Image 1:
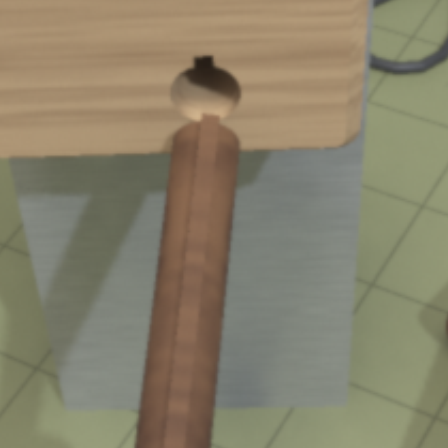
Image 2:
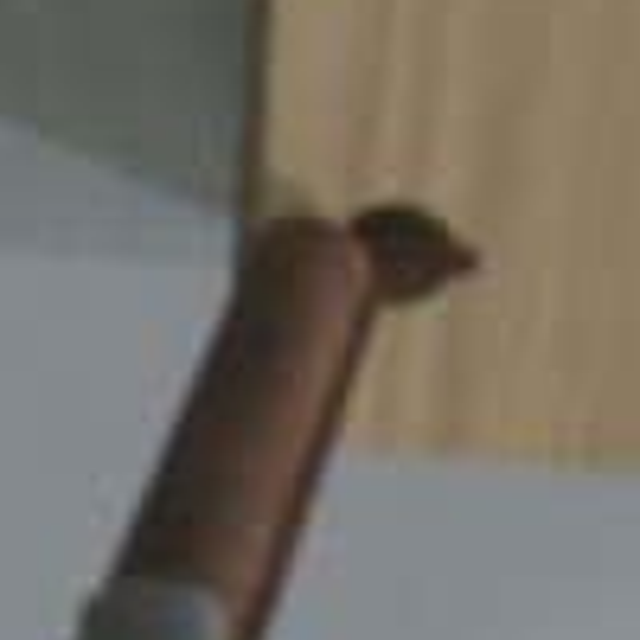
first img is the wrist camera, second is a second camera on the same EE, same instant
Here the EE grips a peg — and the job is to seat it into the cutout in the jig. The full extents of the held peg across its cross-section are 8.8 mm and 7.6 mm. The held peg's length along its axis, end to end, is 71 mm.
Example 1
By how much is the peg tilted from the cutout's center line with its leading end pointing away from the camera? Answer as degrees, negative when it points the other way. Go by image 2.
+4.4
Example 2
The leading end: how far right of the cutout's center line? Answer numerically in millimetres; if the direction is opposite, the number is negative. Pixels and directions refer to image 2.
-5.2
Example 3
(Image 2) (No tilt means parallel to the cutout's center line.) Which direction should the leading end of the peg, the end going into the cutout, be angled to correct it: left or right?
left
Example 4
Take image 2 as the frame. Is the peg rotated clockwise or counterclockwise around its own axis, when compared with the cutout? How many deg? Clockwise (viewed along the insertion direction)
Clockwise, 8.8°
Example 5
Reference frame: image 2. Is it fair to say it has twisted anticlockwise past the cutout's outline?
No
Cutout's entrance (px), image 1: x=205, y=93
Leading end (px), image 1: x=206, y=143
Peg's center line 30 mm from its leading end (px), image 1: x=180, y=376
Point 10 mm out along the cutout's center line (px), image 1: x=203, y=157
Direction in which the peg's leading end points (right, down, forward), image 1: [0.10, -0.90, 0.43]
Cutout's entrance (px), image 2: x=395, y=255
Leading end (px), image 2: x=308, y=268
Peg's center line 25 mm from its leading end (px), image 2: x=214, y=504
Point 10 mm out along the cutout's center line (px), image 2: x=388, y=355
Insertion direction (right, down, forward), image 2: [0.11, -0.69, 0.72]
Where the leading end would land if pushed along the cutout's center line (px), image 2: x=311, y=247
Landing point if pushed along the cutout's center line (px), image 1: x=206, y=130
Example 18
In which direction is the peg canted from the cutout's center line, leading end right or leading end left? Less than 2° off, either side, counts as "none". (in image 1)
Right
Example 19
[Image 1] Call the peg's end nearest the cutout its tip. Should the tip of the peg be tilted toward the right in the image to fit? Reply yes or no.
no
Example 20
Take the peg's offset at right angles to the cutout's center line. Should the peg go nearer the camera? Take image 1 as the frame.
Yes
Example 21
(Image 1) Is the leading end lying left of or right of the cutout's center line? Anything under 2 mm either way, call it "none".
none
